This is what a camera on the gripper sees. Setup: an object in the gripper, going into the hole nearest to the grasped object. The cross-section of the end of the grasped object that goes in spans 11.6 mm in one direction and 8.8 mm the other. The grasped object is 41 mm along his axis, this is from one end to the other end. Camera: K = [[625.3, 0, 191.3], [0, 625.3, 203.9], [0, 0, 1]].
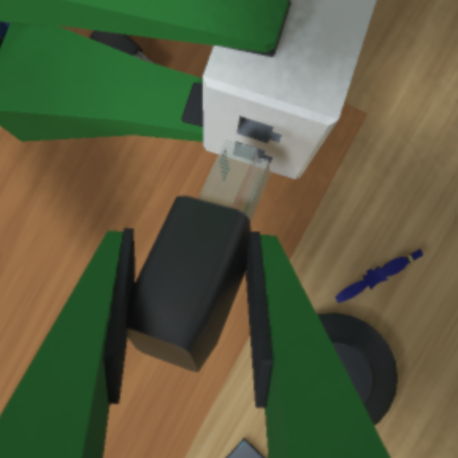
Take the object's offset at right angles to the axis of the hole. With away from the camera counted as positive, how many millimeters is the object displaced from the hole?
-6.2 mm
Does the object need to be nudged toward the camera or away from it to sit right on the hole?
Away from it
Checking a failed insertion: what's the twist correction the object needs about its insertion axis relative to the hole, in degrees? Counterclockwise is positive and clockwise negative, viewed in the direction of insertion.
-15°
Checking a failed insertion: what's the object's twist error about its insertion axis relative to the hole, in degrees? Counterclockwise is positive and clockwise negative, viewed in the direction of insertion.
15°
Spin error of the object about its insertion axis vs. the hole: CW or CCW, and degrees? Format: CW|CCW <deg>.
CCW 15
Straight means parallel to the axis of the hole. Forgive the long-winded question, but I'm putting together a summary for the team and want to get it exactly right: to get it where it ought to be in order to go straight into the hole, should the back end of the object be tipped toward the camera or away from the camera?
Away
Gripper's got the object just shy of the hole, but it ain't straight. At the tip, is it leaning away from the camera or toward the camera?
Away
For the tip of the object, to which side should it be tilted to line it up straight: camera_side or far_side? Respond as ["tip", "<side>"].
["tip", "camera_side"]
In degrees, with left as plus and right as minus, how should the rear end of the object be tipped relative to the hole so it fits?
-4°
